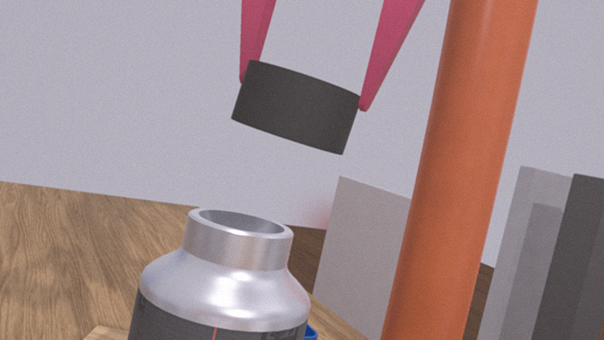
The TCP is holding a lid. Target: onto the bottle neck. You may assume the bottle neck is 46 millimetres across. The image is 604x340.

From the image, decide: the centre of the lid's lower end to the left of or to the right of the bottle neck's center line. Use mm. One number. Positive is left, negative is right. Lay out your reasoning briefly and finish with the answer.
Leading end at x=287, y=136, bottle neck at x=242, y=221
Gap along the axis ≈ 39.7 mm
Pushed straight on, it lands at x=267, y=228
Its miss has a component of 26.0 px right
Scale that way ≈ 2.34 px/mm
Offset = 26.0 / 2.34 = 11.1 mm
Final answer: -11.1
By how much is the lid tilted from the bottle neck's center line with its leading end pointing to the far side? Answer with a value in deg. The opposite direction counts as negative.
2
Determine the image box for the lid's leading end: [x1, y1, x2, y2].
[230, 118, 342, 155]
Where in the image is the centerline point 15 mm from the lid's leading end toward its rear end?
x=298, y=102
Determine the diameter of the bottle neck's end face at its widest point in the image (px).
103
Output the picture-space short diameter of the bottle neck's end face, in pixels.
19
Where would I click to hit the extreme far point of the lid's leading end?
x=286, y=134
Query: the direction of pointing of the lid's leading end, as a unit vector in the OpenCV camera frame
[-0.31, 0.95, 0.09]
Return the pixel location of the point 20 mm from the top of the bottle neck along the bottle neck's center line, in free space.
x=251, y=175
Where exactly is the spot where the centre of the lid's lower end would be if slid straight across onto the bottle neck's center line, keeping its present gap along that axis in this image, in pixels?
x=261, y=130
